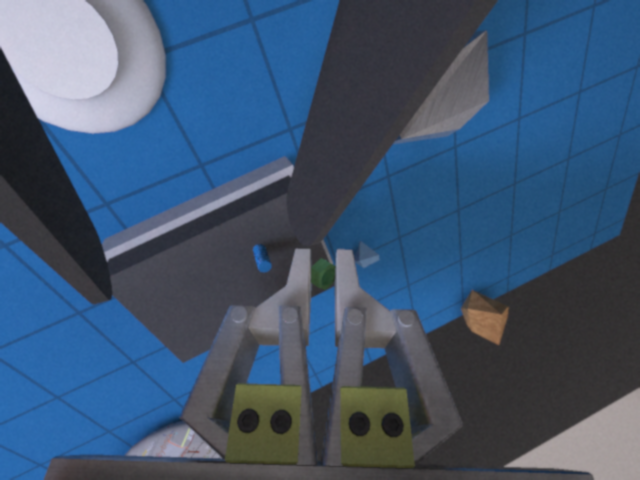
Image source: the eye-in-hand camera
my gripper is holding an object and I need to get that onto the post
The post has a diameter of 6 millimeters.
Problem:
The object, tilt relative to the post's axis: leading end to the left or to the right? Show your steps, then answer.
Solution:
Leading end at [318, 271]
10 mm back along its center line: [338, 283]
If it were straight, that would be at [327, 287]
The difference has a component of 12.0 px to the right
At about 2.85 px/mm, that's 12.0 / 2.85 = 4.2 mm
Its back end leans asin(4.2 / 10) = 25° that way, so its leading end points to the left
Answer: left
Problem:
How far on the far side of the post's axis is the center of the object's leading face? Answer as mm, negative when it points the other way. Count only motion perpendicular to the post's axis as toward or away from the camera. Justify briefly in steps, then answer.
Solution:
Leading end at [318, 271], post at [264, 266]
Gap along the axis ≈ 21.7 mm
Pushed straight on, it lands at [302, 242]
Its miss has a component of 7.3 px nearer to the camera
Scale that way ≈ 1.93 px/mm
Offset = 7.3 / 1.93 = 3.8 mm
Answer: -3.8
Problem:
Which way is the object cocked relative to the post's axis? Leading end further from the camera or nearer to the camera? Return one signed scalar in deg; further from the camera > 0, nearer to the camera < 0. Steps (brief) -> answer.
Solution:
Leading end at [318, 271]
10 mm back along its center line: [338, 283]
If it were straight, that would be at [327, 287]
The difference has a component of 2.6 px further from the camera
At about 2.14 px/mm, that's 2.6 / 2.14 = 1.2 mm
Its back end leans asin(1.2 / 10) = 7° that way, so its leading end points nearer to the camera
Answer: -7
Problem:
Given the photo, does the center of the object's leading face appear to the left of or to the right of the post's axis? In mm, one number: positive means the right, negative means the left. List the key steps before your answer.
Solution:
Leading end at [318, 271], post at [264, 266]
Gap along the axis ≈ 21.7 mm
Pushed straight on, it lands at [302, 242]
Its miss has a component of 44.1 px to the right
Scale that way ≈ 2.35 px/mm
Offset = 44.1 / 2.35 = 18.8 mm
Answer: 18.8
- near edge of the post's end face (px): [262, 261]
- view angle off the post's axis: 35°
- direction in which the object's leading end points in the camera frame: [-0.70, -0.36, 0.62]
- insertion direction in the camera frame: [-0.31, -0.48, 0.82]
